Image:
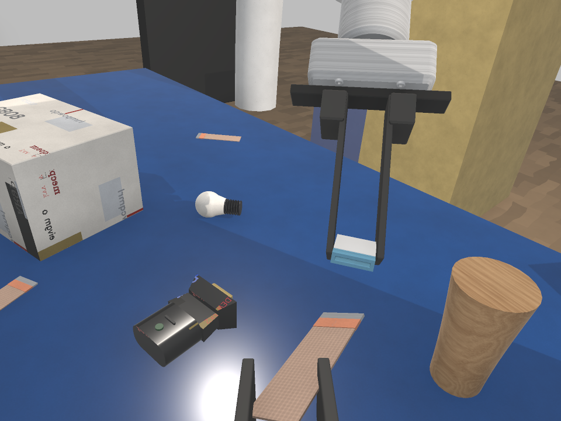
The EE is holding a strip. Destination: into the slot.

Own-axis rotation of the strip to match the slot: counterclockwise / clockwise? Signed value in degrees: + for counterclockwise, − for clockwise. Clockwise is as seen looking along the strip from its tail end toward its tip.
-23

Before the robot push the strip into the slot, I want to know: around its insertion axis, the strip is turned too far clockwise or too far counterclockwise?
Too far counterclockwise

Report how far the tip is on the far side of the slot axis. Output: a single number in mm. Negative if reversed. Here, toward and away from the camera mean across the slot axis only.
-4.2

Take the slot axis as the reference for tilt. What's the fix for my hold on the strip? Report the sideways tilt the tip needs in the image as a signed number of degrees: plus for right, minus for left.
-15°

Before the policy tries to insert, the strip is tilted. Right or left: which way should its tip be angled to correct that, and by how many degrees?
Left, 15 degrees

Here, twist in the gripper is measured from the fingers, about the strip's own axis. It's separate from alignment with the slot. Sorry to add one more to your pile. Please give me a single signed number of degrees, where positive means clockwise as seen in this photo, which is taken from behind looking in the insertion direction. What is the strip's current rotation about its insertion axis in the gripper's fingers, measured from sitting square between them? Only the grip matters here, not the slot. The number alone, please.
-15
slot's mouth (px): [352, 261]
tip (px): [343, 314]
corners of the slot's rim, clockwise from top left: [335, 256], [370, 263], [369, 267], [334, 259]
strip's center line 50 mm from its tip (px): [280, 405]
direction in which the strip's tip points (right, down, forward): [0.48, -0.30, 0.83]
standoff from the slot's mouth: 52.7 mm
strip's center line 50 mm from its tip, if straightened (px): [324, 418]
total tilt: 15°
